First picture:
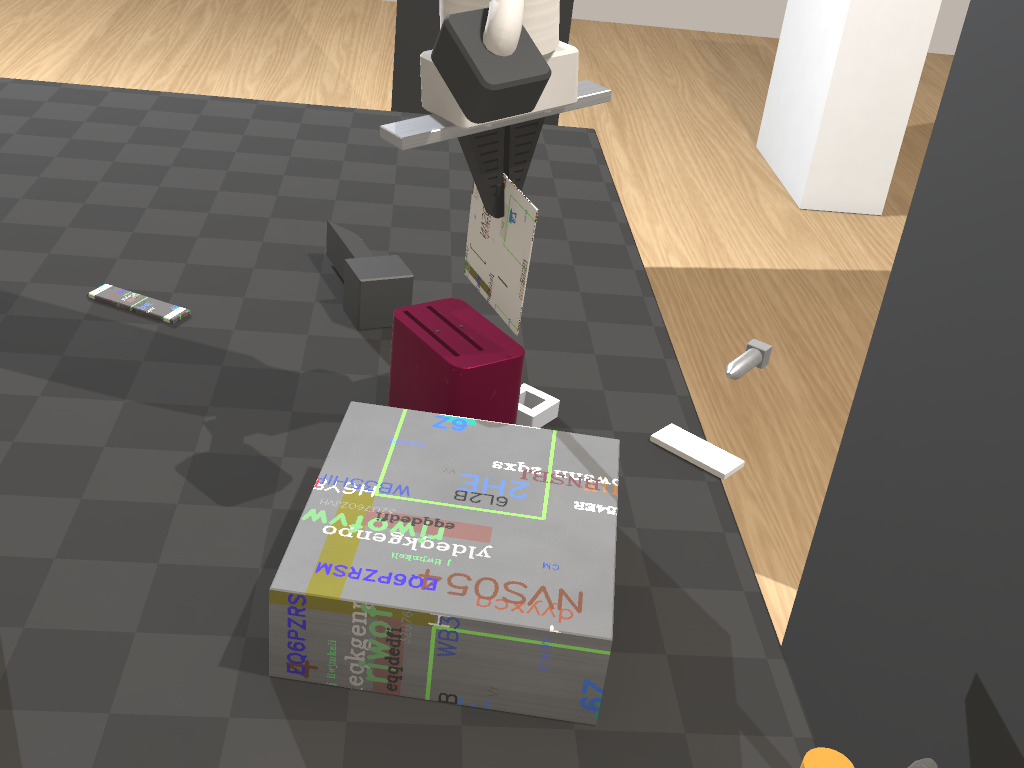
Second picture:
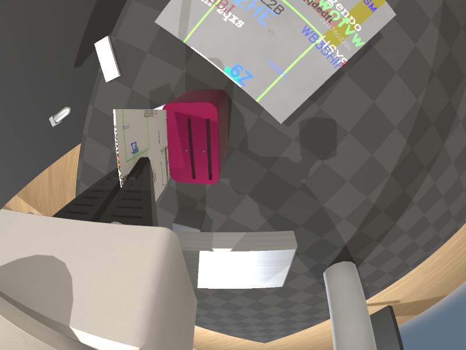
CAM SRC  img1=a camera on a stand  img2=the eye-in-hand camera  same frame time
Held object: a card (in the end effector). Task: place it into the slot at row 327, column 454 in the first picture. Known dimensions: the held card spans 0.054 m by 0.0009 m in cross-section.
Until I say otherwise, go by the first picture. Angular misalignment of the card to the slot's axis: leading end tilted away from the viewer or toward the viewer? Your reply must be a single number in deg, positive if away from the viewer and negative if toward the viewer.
+18
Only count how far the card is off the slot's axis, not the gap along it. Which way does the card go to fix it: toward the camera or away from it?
Away from the camera, 2 mm.
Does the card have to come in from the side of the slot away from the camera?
No
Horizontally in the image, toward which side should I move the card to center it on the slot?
The left.
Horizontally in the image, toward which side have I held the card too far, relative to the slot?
The right.
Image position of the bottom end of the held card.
[490, 303]
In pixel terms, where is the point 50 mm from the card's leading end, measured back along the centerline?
[499, 233]
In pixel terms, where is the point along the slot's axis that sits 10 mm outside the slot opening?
[455, 311]
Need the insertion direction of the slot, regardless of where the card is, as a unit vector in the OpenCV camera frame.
[-0.11, 0.86, 0.50]
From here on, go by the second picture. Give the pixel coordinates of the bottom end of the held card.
[167, 145]
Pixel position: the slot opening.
[191, 150]
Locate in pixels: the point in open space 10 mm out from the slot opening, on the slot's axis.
[188, 155]
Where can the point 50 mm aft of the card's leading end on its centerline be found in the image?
[147, 159]
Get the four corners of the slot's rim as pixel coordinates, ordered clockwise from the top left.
[187, 118], [190, 118], [195, 179], [192, 178]
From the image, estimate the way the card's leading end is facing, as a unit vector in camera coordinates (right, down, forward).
[-0.07, -0.29, 0.95]
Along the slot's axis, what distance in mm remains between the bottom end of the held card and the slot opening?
18 mm
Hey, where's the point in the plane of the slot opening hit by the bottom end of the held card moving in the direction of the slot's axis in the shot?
[174, 136]
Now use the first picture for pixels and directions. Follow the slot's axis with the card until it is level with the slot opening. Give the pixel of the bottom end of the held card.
[486, 332]
